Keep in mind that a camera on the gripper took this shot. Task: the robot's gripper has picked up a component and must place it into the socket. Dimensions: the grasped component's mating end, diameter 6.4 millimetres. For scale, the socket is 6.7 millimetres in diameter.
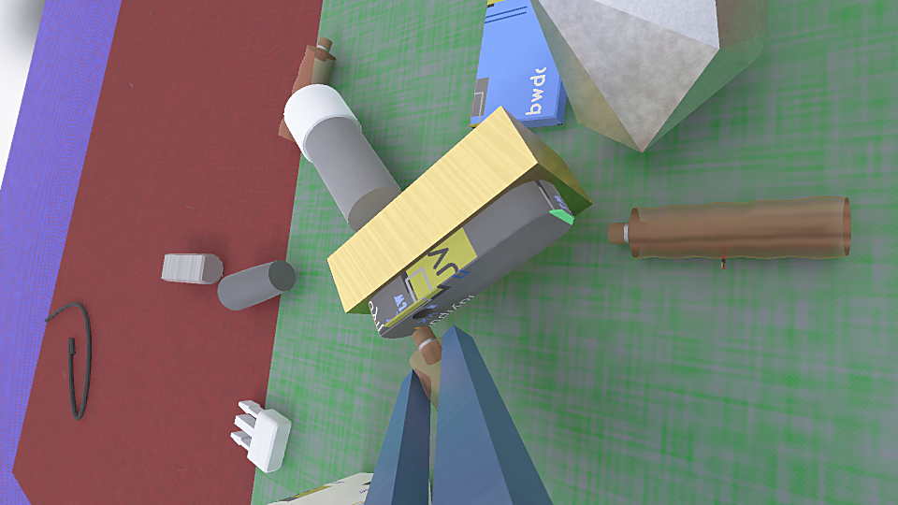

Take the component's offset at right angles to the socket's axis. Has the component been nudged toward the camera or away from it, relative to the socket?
Away from it
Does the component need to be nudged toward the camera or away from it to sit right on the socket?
Toward it
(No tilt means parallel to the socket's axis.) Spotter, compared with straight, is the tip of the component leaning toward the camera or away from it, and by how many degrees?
Away from the camera, 5°
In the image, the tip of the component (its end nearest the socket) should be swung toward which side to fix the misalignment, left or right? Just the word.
right
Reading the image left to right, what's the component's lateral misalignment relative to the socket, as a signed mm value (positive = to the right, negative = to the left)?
-2.7 mm
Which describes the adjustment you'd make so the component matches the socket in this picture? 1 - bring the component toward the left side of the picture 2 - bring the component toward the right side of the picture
2
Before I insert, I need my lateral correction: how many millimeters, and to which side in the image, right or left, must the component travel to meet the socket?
2.7 mm, right
